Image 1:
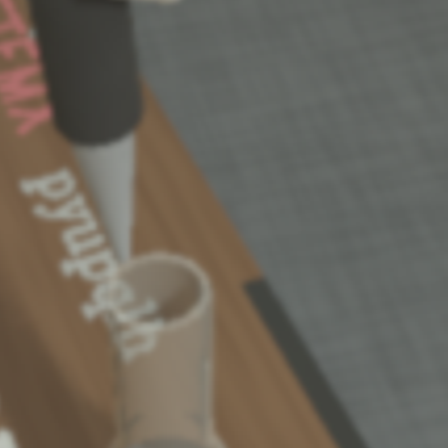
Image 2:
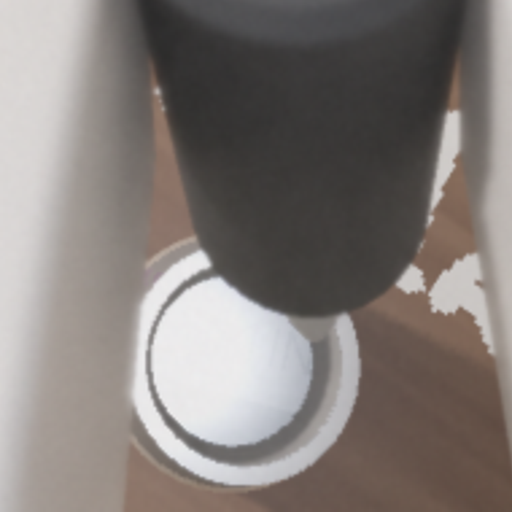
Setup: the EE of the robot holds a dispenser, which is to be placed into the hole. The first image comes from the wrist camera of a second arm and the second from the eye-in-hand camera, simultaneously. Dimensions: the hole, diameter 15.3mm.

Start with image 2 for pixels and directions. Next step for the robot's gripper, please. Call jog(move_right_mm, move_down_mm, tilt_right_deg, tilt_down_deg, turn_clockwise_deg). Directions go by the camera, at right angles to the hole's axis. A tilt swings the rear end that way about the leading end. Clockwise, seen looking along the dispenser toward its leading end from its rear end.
jog(-5.0, 2.5, 4, 10, 0)
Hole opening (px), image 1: x=157, y=291
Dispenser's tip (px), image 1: x=122, y=257
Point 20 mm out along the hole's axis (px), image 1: x=153, y=204
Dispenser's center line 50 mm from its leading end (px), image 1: x=88, y=56
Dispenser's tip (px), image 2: x=313, y=326
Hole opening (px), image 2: x=243, y=362
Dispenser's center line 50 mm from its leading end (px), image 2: x=306, y=138
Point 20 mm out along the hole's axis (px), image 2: x=252, y=363
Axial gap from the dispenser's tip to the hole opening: 7.5 mm
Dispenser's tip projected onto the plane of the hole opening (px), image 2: x=307, y=328
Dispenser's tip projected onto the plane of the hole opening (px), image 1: x=125, y=289
